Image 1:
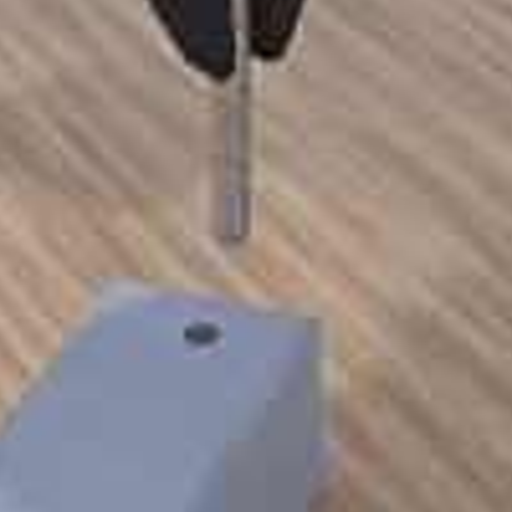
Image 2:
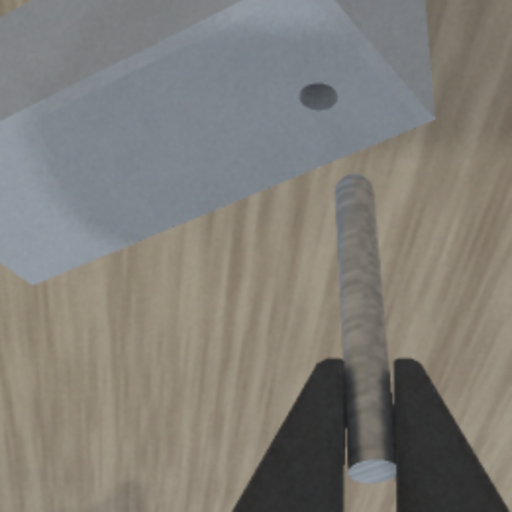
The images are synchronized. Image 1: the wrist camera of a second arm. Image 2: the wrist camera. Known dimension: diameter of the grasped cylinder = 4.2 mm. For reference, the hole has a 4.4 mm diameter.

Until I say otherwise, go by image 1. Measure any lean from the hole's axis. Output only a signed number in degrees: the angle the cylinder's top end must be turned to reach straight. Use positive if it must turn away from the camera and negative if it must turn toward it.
-2
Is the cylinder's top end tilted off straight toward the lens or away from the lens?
Away from the lens, 2 degrees.
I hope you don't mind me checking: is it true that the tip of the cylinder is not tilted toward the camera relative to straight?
No
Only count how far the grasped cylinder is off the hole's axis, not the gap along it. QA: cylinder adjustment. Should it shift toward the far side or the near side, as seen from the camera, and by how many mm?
Near side, 1.2 mm
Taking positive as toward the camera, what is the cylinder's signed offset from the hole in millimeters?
-1.2 mm
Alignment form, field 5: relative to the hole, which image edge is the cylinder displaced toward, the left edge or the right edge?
Right edge
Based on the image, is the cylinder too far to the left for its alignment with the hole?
No
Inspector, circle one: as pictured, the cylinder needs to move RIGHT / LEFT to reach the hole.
Left
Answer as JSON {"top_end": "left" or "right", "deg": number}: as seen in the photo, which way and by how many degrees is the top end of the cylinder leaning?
{"top_end": "right", "deg": 3}
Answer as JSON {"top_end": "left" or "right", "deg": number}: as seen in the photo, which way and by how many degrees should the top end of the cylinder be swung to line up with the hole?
{"top_end": "left", "deg": 3}
